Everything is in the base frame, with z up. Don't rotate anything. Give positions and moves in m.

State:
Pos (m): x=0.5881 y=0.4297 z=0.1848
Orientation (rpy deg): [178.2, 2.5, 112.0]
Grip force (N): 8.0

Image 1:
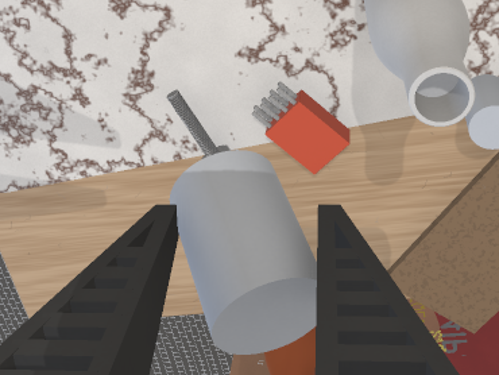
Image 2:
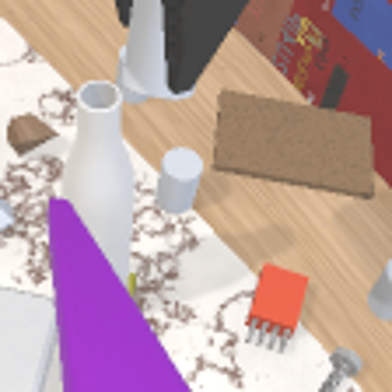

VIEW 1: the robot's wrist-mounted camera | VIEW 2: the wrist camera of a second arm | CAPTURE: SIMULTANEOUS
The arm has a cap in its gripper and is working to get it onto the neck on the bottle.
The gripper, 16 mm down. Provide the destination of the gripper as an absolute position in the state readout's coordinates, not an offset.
x=0.5881 y=0.4297 z=0.1688
